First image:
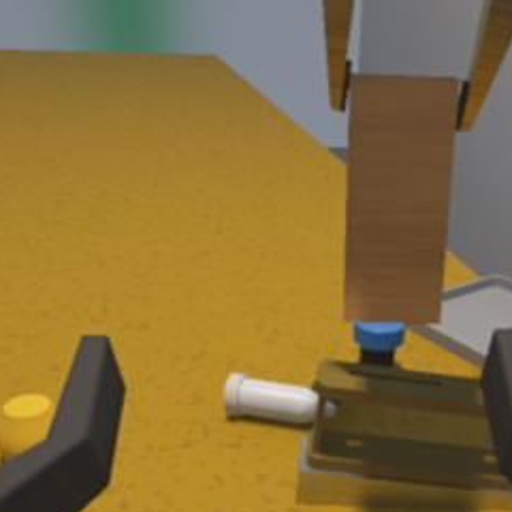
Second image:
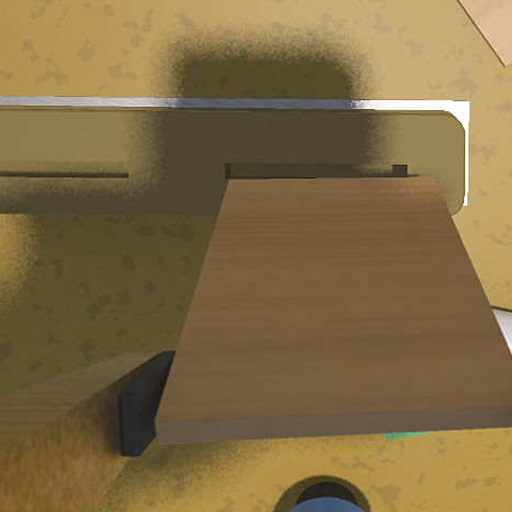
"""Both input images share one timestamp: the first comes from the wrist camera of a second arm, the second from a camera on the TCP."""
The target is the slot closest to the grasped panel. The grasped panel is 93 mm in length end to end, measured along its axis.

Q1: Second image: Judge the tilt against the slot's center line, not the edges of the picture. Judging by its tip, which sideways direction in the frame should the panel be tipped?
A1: Right
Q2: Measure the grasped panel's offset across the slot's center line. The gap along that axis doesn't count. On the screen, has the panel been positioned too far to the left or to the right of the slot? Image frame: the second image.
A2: It has been positioned too far to the right.
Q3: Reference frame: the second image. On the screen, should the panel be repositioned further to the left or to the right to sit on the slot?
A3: It should be repositioned further to the left.
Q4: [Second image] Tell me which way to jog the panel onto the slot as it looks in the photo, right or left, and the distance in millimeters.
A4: Left, 6 millimeters
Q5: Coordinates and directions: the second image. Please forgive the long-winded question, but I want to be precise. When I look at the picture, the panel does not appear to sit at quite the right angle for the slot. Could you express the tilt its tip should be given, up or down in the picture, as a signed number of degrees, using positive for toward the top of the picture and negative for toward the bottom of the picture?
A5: -10°
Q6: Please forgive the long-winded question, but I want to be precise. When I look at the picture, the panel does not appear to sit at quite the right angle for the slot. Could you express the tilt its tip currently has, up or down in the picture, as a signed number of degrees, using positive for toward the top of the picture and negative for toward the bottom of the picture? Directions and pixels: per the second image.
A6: +10°
